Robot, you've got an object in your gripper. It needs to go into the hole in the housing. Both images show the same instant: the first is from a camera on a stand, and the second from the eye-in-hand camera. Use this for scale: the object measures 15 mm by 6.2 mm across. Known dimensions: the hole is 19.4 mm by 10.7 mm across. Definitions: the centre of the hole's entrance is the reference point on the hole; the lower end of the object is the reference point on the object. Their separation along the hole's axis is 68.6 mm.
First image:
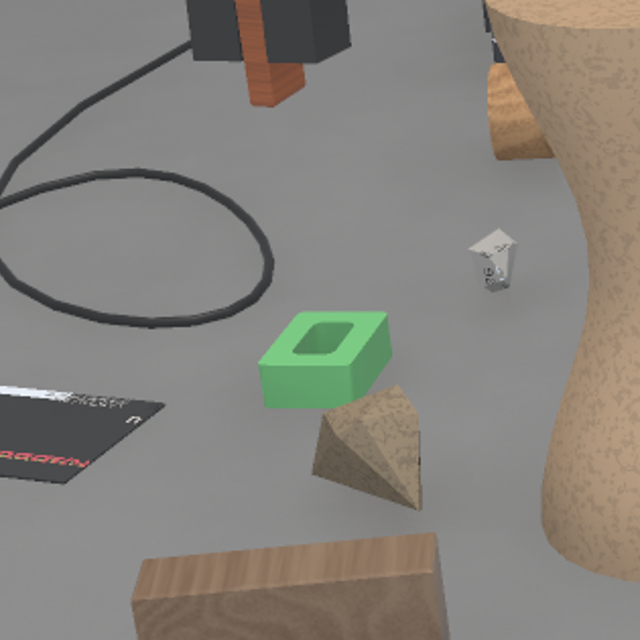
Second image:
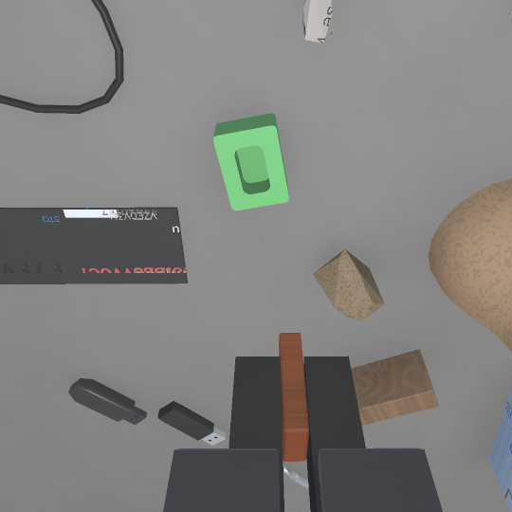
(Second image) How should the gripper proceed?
Roll the object 10.2° counterclockwise, as seen from its back end. Shift the object 10.5 mm left and 22.1 mm closer to the camera. Then push it straight in.

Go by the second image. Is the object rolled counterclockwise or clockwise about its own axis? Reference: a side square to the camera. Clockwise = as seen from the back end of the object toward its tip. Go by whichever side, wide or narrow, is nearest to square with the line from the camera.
clockwise

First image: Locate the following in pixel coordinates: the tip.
(278, 97)

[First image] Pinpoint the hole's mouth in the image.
(323, 338)

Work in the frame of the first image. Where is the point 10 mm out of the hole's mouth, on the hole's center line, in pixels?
(318, 299)

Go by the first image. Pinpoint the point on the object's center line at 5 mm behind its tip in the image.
(275, 75)

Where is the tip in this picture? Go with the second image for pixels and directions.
(289, 348)

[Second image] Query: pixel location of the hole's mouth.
(252, 170)

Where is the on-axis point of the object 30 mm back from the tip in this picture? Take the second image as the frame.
(294, 439)

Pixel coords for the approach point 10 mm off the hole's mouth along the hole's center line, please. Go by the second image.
(252, 184)

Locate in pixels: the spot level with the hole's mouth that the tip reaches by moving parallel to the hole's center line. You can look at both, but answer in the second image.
(281, 219)

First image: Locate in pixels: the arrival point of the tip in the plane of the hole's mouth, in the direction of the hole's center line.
(320, 379)
